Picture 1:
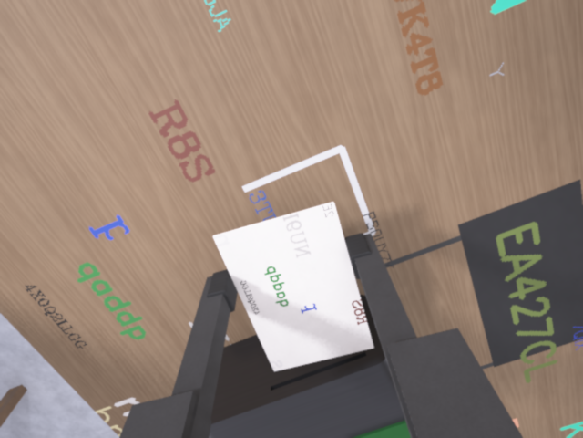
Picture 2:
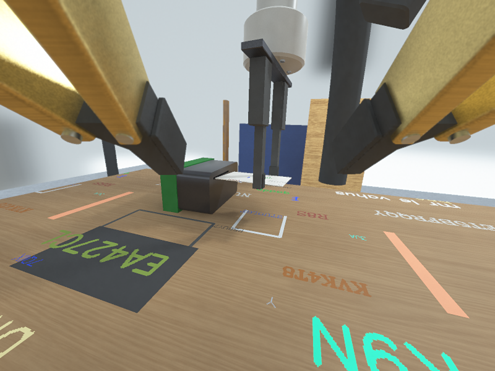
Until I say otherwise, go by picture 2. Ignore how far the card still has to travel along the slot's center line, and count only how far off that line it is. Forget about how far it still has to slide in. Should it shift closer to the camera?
No
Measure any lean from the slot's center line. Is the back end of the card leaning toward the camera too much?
Yes
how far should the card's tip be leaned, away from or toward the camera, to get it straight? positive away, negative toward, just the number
-8°
